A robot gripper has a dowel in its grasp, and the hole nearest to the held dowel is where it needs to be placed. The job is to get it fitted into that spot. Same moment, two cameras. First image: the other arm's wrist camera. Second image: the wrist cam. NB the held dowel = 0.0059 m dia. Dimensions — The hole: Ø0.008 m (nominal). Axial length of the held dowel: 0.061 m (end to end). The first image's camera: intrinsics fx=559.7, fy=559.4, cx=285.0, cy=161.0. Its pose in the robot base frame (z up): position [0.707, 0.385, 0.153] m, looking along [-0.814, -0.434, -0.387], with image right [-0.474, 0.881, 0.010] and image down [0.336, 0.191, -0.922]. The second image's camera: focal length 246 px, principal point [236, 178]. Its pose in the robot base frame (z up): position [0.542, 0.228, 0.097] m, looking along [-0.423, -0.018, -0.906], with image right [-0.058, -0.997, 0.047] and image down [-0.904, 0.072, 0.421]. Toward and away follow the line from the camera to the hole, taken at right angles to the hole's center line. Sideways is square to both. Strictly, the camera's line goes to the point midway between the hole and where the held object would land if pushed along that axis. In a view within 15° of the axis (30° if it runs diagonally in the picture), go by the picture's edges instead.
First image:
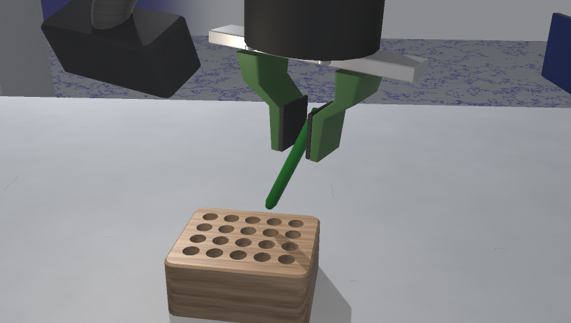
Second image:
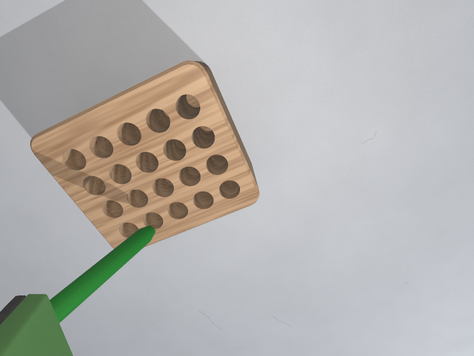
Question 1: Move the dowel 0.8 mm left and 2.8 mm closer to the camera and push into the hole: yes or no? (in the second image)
No. That move goes the wrong way. Swing the dowel's rear end 22° right and 13° closer to the camera, pivoting on its leading end. Shift the dowel 0.8 mm left and 2.8 mm farther from the camera. Then slide it straight in.
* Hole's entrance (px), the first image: [274, 221]
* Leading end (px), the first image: [268, 207]
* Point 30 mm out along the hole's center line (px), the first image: [274, 168]
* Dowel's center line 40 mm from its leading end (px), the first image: [299, 147]
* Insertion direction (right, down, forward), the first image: [-0.01, 0.92, 0.39]
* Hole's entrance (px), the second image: [153, 220]
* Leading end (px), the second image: [151, 229]
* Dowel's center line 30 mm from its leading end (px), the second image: [74, 294]
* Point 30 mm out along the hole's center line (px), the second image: [126, 280]
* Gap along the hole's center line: 8.9 mm
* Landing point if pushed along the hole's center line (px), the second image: [157, 216]
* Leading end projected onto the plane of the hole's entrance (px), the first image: [268, 222]
